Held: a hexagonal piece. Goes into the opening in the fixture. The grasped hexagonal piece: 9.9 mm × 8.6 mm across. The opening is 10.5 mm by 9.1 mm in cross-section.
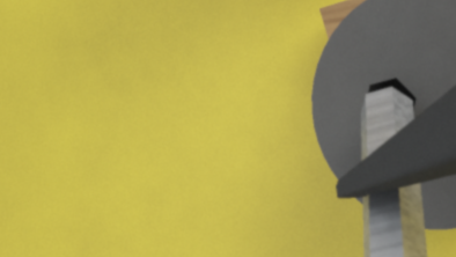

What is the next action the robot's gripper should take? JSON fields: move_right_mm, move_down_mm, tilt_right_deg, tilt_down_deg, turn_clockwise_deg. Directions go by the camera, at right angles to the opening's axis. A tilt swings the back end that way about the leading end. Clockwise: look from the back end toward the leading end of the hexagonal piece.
{"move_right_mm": 0.0, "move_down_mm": 0.0, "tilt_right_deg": -13, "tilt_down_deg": -32, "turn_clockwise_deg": -1}
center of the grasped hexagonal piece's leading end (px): (386, 107)
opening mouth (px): (389, 105)
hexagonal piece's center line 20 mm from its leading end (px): (391, 189)
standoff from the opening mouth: 3 mm
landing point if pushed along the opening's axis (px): (389, 105)
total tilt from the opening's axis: 35°
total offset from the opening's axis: 0 mm
